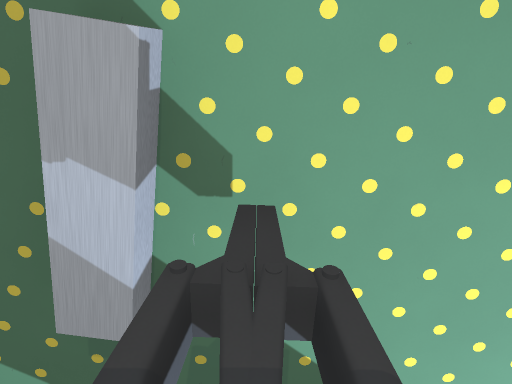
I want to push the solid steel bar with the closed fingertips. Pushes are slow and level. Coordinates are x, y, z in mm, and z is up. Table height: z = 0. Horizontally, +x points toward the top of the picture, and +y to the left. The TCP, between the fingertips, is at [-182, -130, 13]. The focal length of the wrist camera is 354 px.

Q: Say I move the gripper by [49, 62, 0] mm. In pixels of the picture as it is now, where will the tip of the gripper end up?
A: [77, 98]

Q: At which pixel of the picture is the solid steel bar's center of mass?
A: [105, 193]

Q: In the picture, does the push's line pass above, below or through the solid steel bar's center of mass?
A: Above it

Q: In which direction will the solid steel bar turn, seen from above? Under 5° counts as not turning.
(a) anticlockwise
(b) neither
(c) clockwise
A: a
